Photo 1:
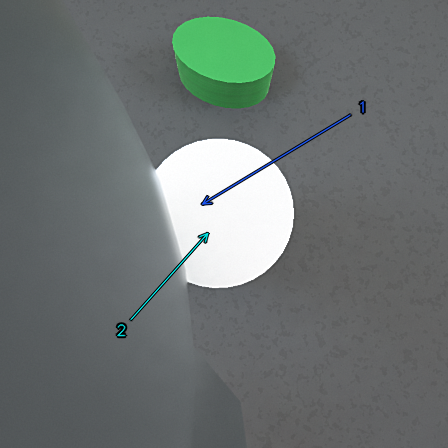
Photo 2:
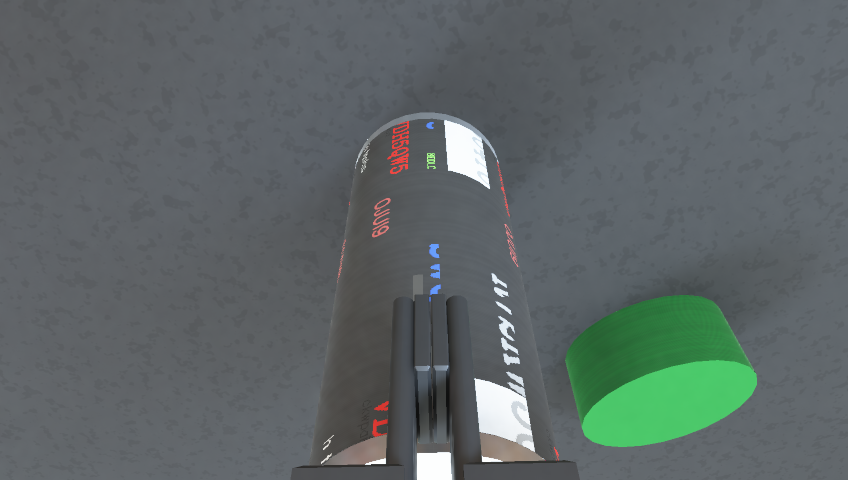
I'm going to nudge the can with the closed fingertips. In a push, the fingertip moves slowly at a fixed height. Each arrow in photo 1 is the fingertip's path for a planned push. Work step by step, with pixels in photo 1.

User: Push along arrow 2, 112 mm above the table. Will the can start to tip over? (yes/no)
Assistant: Center of mass: (219, 234)
Path: (130, 319) to (207, 233)
The push is 112 mm up, and the edge of the base is 26 mm past the center of mass.
Tipping takes table friction over about 0.2, and most tables have more.
Answer: yes
